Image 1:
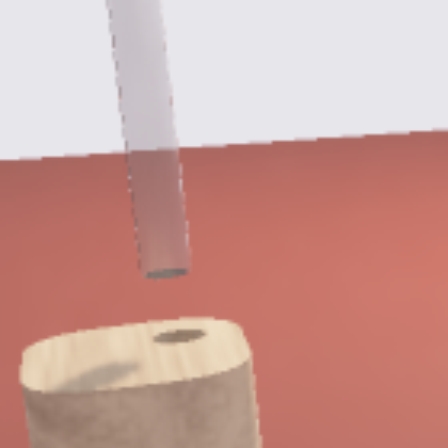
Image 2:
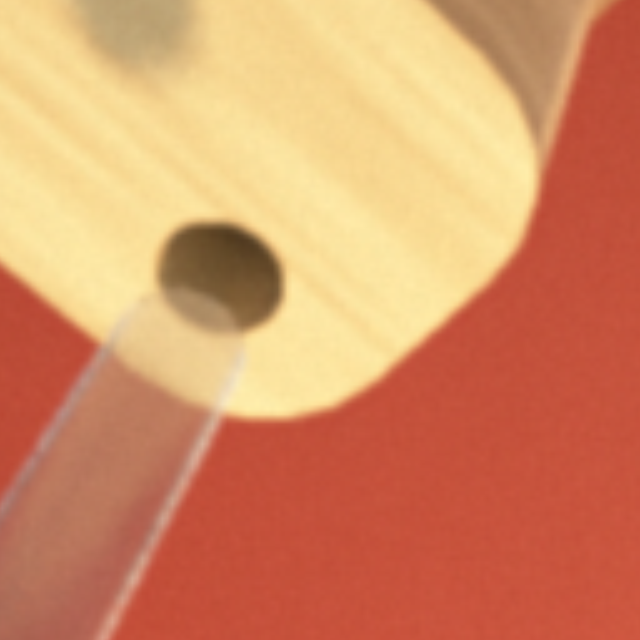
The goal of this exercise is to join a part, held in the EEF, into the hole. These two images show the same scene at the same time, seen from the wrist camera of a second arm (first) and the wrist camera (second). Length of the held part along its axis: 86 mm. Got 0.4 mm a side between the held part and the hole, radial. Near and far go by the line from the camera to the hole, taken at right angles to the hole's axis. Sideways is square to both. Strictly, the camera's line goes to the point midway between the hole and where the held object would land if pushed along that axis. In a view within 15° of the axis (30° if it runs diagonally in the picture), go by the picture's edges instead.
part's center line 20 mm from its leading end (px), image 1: (152, 153)
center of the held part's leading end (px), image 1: (166, 273)
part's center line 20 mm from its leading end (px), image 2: (92, 501)
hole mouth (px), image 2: (220, 278)
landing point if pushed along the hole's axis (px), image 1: (174, 337)
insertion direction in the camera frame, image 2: [-0.01, -0.48, 0.88]
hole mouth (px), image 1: (179, 336)
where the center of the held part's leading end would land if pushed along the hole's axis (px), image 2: (225, 269)
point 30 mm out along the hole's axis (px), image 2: (90, 504)
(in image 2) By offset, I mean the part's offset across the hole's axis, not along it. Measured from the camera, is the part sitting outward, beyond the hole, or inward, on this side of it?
Inward
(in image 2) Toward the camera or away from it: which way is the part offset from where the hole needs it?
Toward
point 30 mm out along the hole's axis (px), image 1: (157, 157)
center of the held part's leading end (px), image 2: (184, 340)
